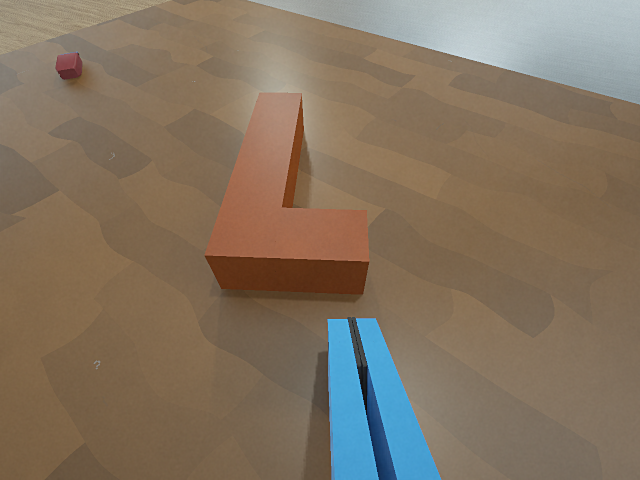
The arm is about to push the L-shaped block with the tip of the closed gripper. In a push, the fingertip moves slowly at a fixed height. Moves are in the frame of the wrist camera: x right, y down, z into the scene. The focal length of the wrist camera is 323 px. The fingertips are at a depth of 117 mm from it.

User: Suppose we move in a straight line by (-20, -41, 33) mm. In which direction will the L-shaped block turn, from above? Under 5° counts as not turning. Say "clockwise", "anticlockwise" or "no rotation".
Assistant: no rotation

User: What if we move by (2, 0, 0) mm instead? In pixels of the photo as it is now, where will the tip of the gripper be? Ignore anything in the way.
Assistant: (356, 345)

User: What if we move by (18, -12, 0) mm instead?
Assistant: (399, 310)
